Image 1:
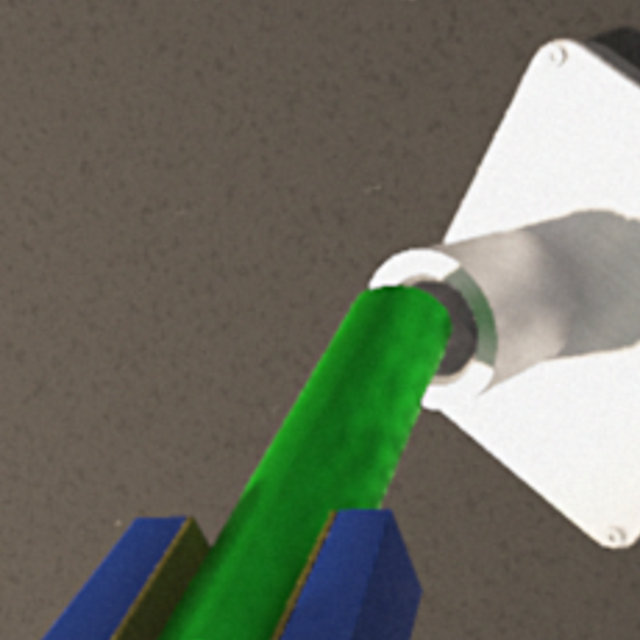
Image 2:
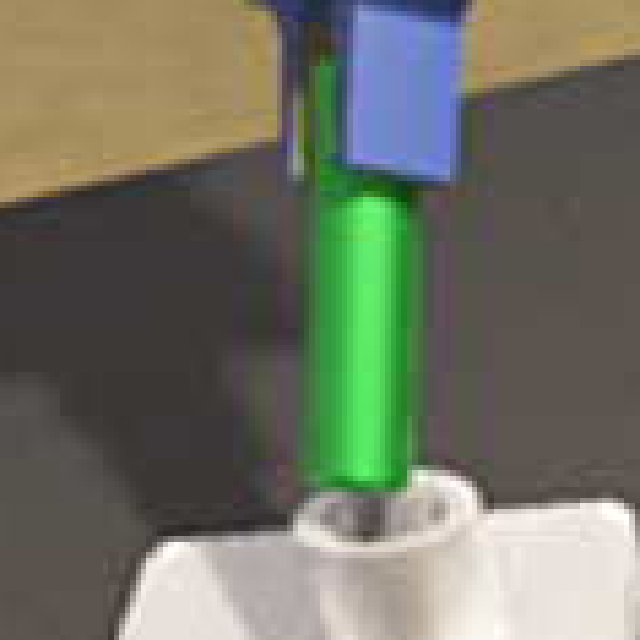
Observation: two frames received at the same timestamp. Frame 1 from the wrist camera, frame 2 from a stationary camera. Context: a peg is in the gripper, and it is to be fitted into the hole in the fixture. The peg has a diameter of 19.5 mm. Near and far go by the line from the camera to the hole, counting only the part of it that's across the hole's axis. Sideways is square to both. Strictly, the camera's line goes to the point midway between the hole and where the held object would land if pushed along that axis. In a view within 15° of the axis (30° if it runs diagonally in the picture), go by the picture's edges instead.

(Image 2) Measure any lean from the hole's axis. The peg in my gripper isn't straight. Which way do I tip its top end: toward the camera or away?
Toward the camera.

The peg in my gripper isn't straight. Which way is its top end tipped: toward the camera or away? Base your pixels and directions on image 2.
Away from the camera.

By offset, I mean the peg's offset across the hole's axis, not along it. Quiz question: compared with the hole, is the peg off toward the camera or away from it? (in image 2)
Toward it

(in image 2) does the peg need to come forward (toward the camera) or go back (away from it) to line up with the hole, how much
back, 2.1 mm

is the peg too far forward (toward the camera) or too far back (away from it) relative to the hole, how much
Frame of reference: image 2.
too far forward, 2.1 mm

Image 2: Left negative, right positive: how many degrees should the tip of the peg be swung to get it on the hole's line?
16°

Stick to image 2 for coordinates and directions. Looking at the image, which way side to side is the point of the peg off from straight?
Left

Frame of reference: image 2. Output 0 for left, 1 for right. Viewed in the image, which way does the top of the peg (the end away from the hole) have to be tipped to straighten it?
0

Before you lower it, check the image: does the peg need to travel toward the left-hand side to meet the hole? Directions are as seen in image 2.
No
